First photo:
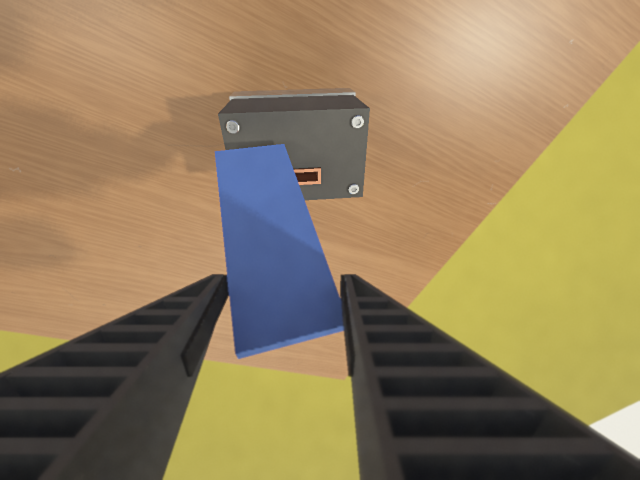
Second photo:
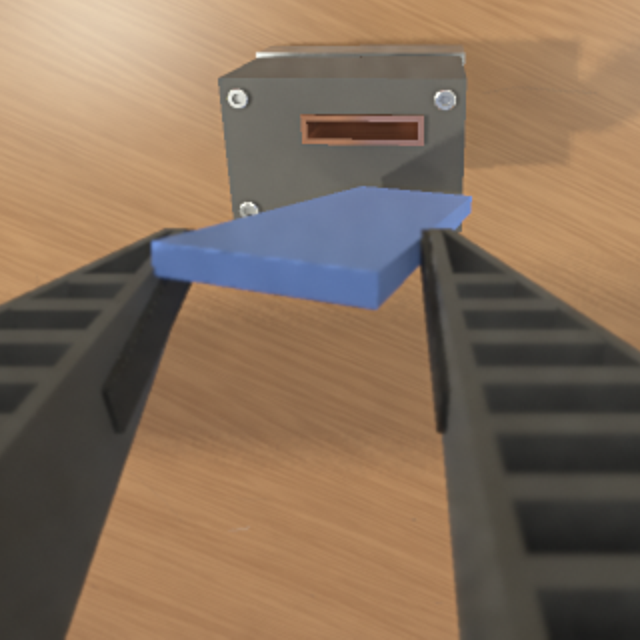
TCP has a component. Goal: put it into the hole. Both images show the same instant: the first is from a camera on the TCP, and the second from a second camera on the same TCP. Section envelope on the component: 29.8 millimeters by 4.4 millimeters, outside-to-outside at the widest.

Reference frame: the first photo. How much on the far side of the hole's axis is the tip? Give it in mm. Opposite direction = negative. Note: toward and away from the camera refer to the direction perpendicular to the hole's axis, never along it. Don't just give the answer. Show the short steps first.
The first photo: tip at [250, 151], hole at [287, 177]
The second photo: tip at [415, 199], hole at [361, 130]
Let g be the gap along the axis, d the offset away from the first photo's camera, and s the offset to the right in the first photo
s ≈ -18.3 mm
In the first photo it looks -11.1 mm out along the axis: 0.39 g + 0.91 d + 0.15 s = -11.1
In the second photo it looks 10.6 mm out along the axis: 0.3 g - 0.93 d + 0.19 s = 10.6
Solving: g = 7.9 mm, d = -12.6 mm
So: -12.6
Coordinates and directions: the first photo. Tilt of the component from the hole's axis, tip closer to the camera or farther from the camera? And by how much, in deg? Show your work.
Tip at [250, 151]
50 mm back along its center line: [270, 237]
If it were straight, that would be at [233, 205]
The difference has a component of 30.9 px farther from the camera
At about 2.67 px/mm, that's 30.9 / 2.67 = 11.6 mm
Its back end leans asin(11.6 / 50) = 13° that way, so its tip points closer to the camera
So: closer, 13 deg
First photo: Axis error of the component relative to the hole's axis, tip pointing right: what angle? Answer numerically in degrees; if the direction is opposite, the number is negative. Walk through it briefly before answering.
Tip at [250, 151]
50 mm back along its center line: [270, 237]
If it were straight, that would be at [233, 205]
The difference has a component of 39.8 px right
At about 3.25 px/mm, that's 39.8 / 3.25 = 12.2 mm
Its back end leans asin(12.2 / 50) = 14° that way, so its tip points left
So: -14
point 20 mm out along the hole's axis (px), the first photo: [287, 195]
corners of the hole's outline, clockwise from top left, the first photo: [256, 174], [317, 171], [318, 181], [257, 184]
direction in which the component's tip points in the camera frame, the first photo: [-0.28, -0.76, 0.59]
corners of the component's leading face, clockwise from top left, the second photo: [362, 186], [472, 196], [470, 212], [361, 201]
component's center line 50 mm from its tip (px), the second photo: [354, 227]
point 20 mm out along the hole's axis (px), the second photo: [351, 153]
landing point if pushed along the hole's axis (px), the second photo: [416, 188]
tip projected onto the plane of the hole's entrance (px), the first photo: [252, 146]
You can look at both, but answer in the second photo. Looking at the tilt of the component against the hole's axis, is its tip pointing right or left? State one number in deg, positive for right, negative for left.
14
